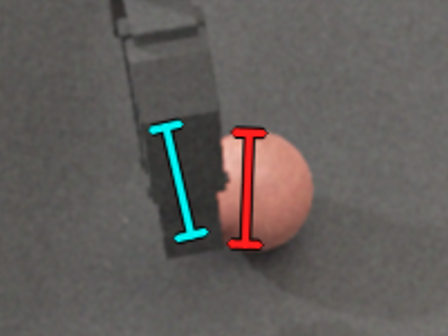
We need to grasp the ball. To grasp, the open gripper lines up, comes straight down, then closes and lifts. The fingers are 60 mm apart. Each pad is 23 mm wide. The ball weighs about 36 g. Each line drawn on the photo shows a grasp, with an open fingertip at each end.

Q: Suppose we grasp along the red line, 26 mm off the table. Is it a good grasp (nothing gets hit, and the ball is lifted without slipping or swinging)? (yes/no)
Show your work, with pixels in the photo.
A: Open fingertips: (249, 132) and (245, 244)
Way in: clear.
The fingers overlap it by 22 mm from their tips.
Width at the pads: 48 mm
Once gripped, the pads press on it about 10° from head-on.
Weight: about 36 g
Center of mass: (252, 191), 2 mm horizontally from the middle of where it's gripped
The pads can hold that.
Answer: yes
